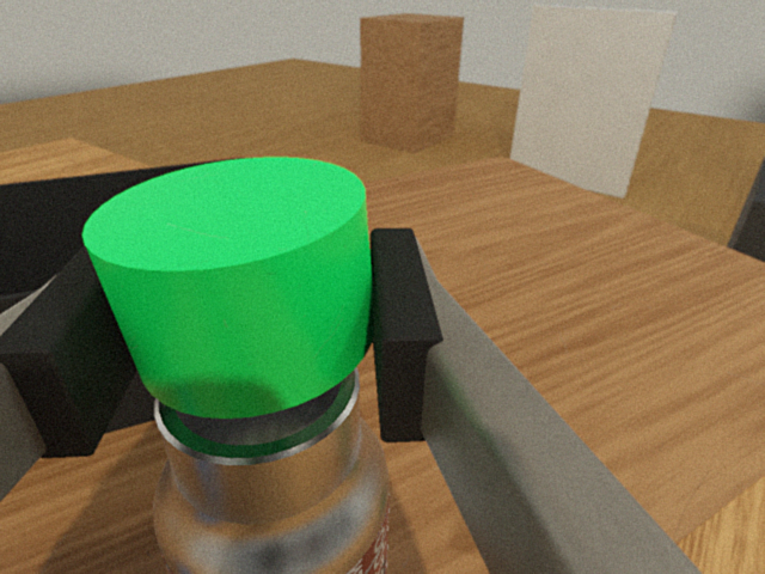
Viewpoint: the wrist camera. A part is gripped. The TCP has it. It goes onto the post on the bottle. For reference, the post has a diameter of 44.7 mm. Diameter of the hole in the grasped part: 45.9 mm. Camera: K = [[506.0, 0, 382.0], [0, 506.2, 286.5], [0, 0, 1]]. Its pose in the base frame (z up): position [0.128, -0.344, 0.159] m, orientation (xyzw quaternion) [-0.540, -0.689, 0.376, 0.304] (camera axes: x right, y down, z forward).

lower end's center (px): (261, 332)
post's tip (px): (260, 380)
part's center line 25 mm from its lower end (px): (236, 226)
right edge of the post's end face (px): (352, 363)
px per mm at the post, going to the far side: 3.0
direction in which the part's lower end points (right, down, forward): [0.06, 0.84, 0.54]
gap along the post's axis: 12.8 mm
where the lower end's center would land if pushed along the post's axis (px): (267, 377)

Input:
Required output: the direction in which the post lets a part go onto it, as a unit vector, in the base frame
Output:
[0.00, 0.00, -1.00]

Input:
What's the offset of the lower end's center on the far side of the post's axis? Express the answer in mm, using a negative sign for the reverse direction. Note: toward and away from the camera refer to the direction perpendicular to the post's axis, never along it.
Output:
0.3

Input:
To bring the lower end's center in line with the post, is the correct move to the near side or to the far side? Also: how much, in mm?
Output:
near side, 0.3 mm

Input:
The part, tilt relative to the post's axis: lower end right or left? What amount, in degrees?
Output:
right, 4°

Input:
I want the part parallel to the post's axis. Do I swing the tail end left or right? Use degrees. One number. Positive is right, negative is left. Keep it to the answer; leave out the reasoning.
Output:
4

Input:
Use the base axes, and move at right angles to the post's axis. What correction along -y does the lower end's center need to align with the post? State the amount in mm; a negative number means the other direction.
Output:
1.4

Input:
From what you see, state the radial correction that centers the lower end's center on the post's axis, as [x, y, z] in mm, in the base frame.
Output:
[1.2, -1.4, 0.0]

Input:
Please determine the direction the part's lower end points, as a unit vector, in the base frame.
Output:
[-0.02, 0.06, -1.00]
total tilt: 4°
